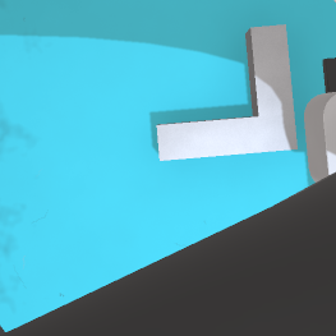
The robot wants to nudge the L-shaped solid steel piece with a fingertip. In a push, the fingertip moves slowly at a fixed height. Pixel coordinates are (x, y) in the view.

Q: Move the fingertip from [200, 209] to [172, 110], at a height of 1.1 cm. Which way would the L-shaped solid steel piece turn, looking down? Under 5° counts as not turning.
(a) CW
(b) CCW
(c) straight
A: a
